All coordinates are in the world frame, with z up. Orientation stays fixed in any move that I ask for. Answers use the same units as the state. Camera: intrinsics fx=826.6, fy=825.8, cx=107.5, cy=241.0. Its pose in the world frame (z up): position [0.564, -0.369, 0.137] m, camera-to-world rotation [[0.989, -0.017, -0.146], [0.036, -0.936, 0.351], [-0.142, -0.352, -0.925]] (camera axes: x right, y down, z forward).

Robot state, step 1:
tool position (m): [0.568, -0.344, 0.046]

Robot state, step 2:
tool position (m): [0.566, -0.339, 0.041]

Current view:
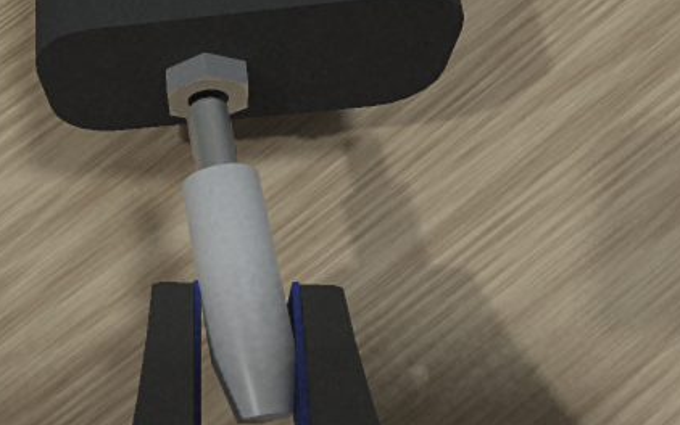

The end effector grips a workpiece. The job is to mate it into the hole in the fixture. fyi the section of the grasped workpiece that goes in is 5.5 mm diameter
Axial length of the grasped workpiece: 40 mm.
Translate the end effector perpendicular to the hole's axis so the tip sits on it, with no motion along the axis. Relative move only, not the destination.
[0.000, 0.000, -0.007]
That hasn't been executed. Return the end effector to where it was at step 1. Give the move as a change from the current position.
[0.002, -0.005, 0.005]
